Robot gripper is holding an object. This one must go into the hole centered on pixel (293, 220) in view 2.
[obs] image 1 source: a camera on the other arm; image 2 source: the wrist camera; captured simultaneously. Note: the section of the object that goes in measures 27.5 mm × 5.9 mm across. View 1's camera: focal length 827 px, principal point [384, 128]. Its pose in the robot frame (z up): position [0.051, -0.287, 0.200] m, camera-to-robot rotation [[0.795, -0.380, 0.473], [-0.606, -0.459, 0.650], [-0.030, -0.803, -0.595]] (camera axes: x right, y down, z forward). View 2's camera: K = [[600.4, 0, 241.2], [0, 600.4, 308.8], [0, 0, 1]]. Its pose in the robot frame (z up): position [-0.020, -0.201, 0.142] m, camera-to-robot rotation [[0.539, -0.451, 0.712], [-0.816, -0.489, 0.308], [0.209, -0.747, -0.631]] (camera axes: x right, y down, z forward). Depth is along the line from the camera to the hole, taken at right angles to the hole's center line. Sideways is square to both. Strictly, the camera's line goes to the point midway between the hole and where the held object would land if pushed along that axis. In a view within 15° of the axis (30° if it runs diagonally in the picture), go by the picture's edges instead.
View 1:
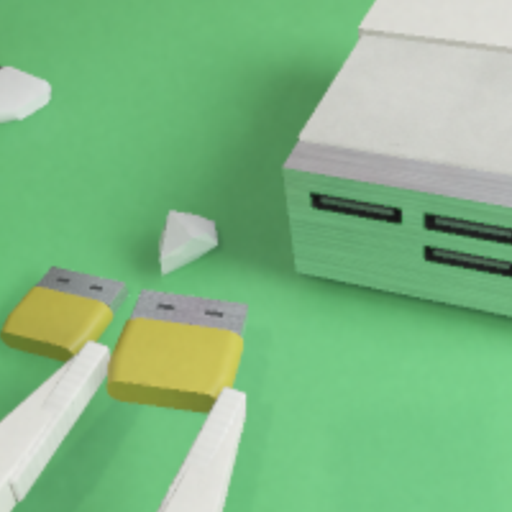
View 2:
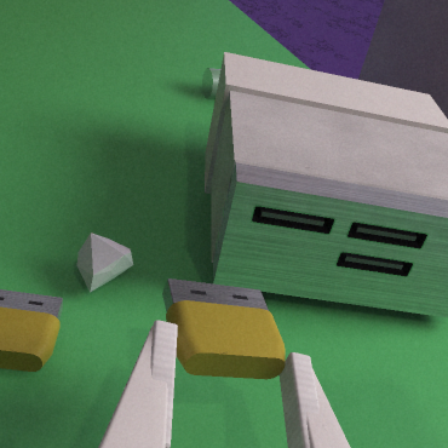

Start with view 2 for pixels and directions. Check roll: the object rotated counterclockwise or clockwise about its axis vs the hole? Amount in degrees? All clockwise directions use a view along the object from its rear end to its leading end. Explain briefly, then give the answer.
Across its leading end, its midline runs from [164, 286] to [257, 297]
Matched to the hole, that would run from [163, 291] to [259, 292]
So it's rolled about 8° clockwise
So: clockwise, 8 degrees
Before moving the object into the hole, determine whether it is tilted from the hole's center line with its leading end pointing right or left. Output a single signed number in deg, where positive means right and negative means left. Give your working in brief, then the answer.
Leading end at [212, 291]
20 mm back along its center line: [228, 343]
If it were straight, that would be at [212, 342]
The difference has a component of 15.6 px right
At about 3.98 px/mm, that's 15.6 / 3.98 = 3.9 mm
Its rear end leans asin(3.9 / 20) = 11° that way, so its leading end points left
So: -11
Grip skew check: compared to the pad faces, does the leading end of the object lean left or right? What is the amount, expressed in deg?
left, 12 degrees
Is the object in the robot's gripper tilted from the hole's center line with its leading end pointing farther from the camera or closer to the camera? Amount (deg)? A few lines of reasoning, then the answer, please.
If it were straight, the object would be seen about 39° from end-on
It's seen about 43° from end-on
Its rear end leans 43 - 39 = 4° farther from the camera, so its leading end points closer to the camera
So: closer, 4 degrees
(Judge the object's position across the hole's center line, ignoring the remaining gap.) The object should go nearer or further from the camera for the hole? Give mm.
Further, 9.0 mm.
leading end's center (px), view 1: [195, 303]
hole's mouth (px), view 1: [355, 208]
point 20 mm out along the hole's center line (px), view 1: [332, 256]
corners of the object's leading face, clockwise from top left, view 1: [141, 288], [248, 303], [248, 318], [143, 303]
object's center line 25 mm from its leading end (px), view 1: [166, 386]
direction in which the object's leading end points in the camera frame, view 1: [0.09, -0.60, 0.80]
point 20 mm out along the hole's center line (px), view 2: [299, 254]
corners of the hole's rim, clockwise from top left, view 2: [255, 205], [335, 218], [329, 234], [251, 221]
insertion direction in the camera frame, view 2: [-0.04, -0.65, 0.76]
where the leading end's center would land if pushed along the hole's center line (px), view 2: [211, 206]
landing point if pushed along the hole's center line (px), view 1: [266, 191]
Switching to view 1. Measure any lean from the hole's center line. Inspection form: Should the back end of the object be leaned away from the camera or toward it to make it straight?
The back end should be leaned 5° away from the camera.
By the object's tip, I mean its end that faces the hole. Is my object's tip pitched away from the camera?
Yes.
